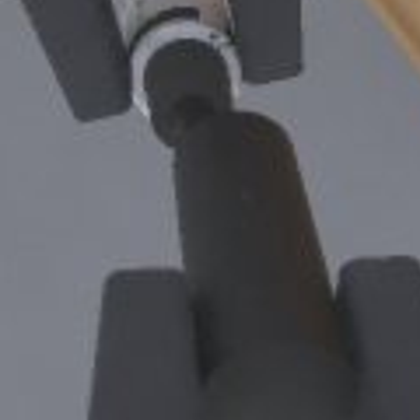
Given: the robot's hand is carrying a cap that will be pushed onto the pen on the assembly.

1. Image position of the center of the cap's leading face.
[233, 162]
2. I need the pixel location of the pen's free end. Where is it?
[196, 143]
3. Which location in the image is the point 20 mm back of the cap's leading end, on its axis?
[250, 253]
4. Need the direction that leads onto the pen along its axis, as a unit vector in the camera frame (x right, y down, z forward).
[-0.07, -0.57, 0.82]
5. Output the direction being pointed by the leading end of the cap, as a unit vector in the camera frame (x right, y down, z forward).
[-0.06, -0.62, 0.78]
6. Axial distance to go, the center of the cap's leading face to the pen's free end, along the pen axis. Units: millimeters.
2.1 mm
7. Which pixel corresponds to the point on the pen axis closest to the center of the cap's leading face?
[198, 150]
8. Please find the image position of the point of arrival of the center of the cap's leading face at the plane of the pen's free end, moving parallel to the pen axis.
[231, 155]
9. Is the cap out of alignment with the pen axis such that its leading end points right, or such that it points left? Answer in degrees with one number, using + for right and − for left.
1
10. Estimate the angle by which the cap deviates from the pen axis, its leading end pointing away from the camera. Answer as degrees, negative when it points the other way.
-3
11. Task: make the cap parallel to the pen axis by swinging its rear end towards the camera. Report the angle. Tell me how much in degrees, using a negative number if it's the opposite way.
3
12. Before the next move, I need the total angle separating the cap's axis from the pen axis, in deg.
3
